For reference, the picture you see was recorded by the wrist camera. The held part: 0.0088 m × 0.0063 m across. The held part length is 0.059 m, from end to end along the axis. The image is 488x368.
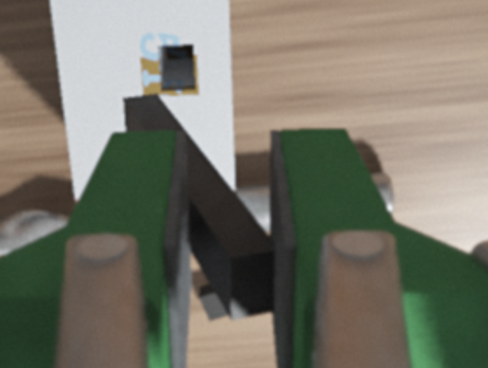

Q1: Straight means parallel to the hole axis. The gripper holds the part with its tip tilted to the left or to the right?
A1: The tip is tilted to the left.
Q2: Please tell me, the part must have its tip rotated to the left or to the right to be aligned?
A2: To the right.
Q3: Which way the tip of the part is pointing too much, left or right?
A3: It points too much to the left.
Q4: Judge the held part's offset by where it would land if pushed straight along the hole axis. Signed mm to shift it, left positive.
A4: -5 mm
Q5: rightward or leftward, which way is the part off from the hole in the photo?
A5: leftward
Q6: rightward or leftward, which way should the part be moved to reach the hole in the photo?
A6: rightward
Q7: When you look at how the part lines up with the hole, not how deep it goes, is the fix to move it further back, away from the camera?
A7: No
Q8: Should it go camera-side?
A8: Yes.
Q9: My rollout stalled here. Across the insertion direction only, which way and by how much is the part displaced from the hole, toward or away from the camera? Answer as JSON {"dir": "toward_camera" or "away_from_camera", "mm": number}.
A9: {"dir": "away_from_camera", "mm": 1}
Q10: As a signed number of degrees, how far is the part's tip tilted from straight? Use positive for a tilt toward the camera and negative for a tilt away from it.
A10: -4°
